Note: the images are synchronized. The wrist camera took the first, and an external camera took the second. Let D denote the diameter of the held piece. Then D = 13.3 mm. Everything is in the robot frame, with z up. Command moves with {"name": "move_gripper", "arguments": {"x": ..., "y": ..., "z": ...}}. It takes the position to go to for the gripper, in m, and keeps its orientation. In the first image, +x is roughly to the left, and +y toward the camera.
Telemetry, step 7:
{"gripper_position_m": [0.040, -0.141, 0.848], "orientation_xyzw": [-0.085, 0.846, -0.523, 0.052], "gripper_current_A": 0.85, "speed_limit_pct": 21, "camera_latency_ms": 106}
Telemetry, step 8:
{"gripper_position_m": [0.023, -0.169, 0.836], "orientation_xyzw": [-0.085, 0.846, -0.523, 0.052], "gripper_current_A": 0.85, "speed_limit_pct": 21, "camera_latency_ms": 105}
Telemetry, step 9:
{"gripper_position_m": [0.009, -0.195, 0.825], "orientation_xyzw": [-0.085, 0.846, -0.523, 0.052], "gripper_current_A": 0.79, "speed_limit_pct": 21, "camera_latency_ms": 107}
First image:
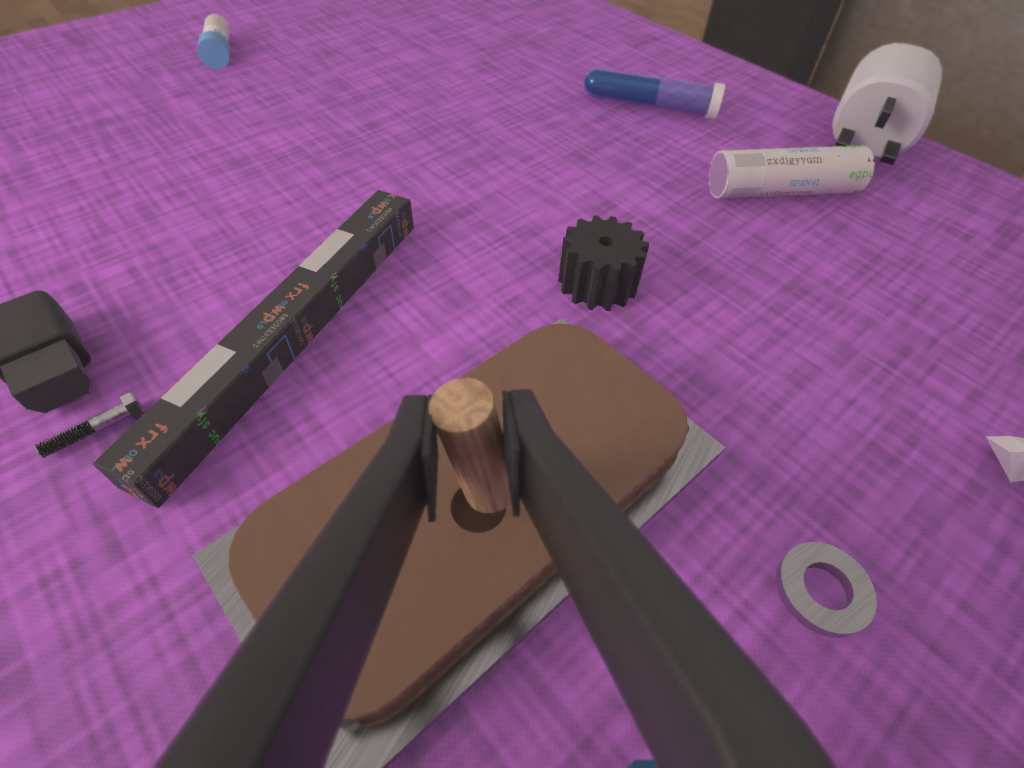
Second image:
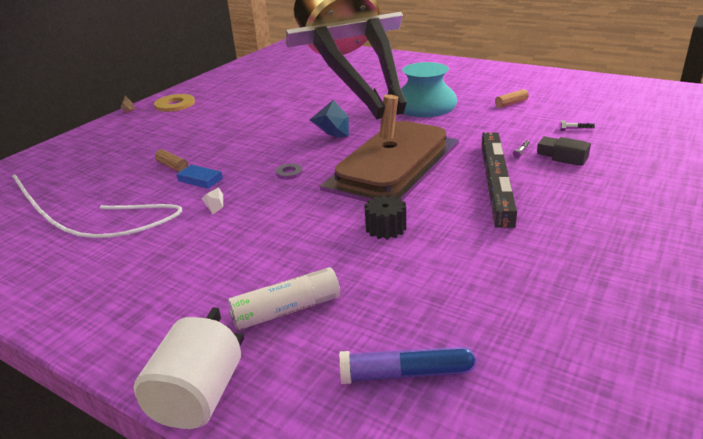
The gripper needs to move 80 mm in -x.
{"name": "move_gripper", "arguments": {"x": -0.071, "y": -0.195, "z": 0.825}}

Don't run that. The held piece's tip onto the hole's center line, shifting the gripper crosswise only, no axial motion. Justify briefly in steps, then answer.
Now at [0.009, -0.195, 0.825]
Move by [0.003, 0.001, 0.000]
x: 0.009 + 0.003 = 0.012
y: -0.195 + 0.001 = -0.194
z: 0.825 + 0.000 = 0.825
Final answer: {"name": "move_gripper", "arguments": {"x": 0.012, "y": -0.194, "z": 0.825}}

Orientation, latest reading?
[-0.085, 0.846, -0.523, 0.052]
